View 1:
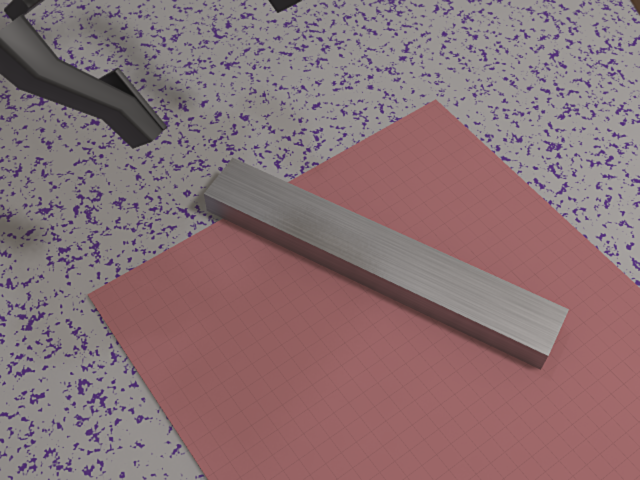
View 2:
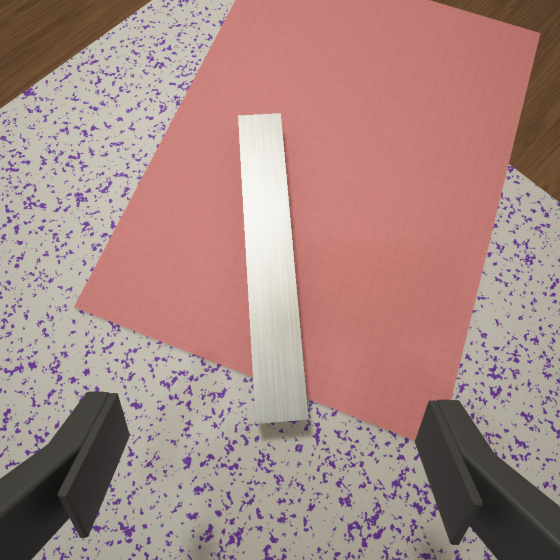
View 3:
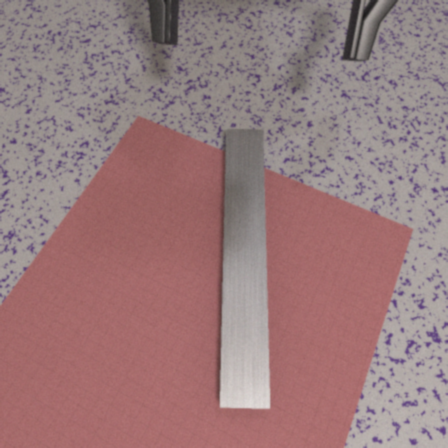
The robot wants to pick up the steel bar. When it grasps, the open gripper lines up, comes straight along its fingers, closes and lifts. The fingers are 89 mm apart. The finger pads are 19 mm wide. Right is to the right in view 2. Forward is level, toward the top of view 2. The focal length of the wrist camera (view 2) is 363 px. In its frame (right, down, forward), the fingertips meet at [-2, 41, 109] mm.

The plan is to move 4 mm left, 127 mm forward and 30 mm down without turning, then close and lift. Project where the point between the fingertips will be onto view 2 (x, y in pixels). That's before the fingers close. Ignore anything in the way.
[266, 120]

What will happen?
The fingers miss it, and close on air.
